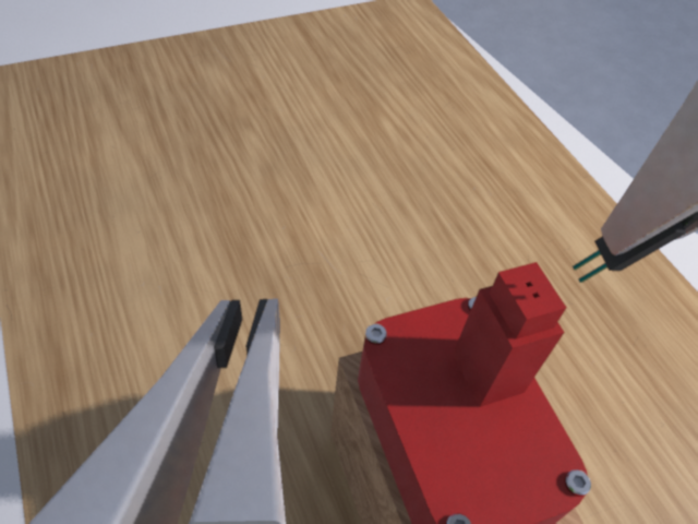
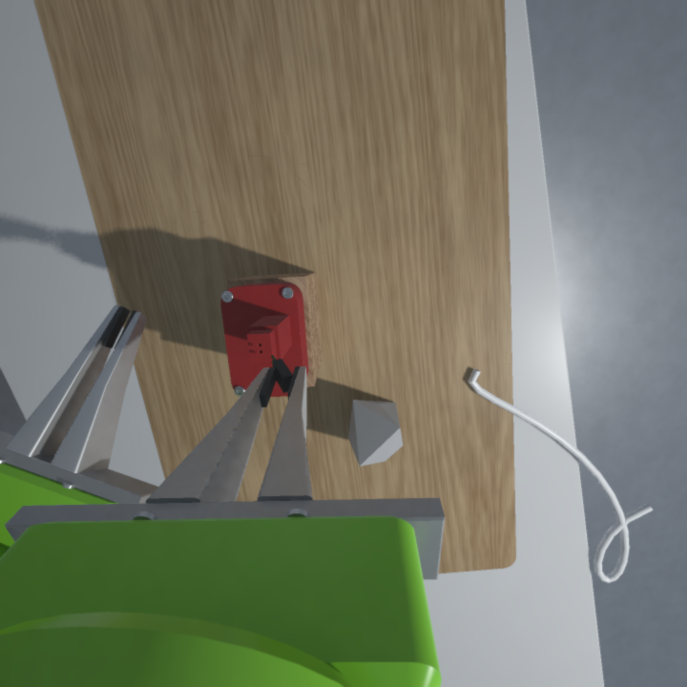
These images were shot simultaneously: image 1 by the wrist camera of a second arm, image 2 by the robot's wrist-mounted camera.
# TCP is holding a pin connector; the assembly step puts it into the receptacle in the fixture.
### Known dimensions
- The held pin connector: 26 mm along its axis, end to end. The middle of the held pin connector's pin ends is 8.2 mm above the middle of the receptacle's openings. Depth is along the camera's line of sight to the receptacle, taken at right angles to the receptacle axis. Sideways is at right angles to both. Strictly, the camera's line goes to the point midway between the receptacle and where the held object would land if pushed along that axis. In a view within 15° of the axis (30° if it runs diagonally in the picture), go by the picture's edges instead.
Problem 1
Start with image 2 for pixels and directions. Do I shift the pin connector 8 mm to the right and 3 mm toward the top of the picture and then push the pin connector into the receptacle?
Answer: No. That move goes the wrong way. Swing the pin connector's tail end 26° to the left and 9° toward the top of the picture, pivoting on its leading end. Move the pin connector 8 mm to the left and 3 mm toward the top of the picture. Then push it straight in.
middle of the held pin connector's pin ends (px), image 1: (577, 274)
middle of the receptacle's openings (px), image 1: (532, 289)
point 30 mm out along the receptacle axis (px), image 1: (574, 209)
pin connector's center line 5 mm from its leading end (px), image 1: (593, 264)
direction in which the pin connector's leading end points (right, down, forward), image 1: [-0.53, 0.49, 0.69]
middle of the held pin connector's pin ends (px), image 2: (272, 359)
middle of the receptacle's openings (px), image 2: (260, 348)
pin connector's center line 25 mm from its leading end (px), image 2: (287, 383)
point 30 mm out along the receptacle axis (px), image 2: (242, 366)
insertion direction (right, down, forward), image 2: [0.02, -0.23, 0.97]
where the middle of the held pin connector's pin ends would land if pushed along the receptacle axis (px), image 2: (275, 354)
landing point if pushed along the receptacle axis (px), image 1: (565, 293)
